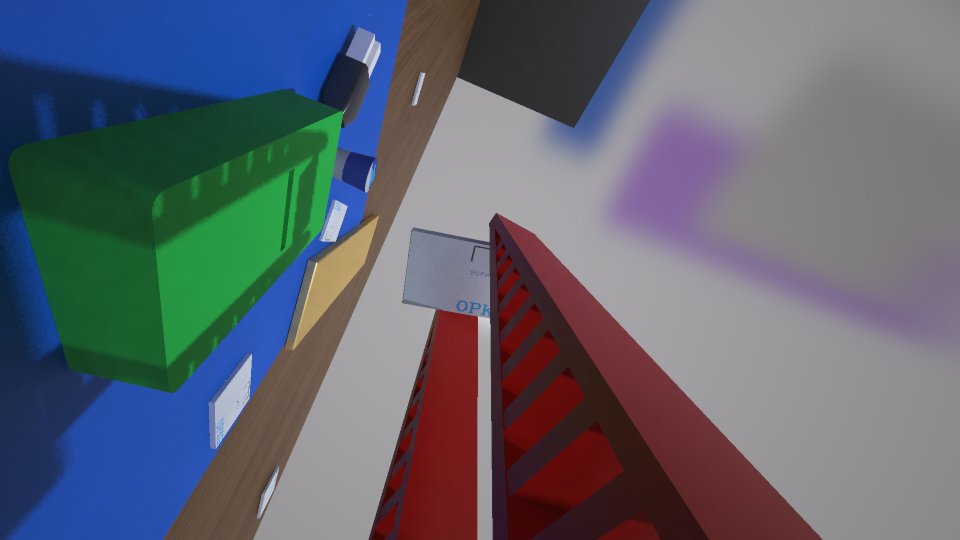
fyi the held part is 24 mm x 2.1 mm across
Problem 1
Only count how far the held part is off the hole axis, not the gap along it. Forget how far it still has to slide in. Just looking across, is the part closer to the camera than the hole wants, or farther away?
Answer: closer
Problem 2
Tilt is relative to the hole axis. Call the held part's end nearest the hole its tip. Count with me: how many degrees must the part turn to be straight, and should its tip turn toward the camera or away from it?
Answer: 5 degrees, toward the camera.
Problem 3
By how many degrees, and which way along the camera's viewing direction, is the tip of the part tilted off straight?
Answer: 5° away from the camera
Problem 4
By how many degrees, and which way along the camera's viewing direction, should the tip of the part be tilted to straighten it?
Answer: 5° toward the camera
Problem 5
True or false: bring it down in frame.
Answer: False
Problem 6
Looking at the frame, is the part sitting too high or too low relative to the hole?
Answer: Too low
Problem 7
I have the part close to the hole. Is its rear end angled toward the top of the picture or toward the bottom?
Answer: Top
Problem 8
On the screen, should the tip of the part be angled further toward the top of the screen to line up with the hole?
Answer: Yes
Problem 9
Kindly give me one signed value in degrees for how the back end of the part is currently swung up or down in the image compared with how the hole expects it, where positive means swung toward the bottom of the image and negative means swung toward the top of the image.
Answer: -8°
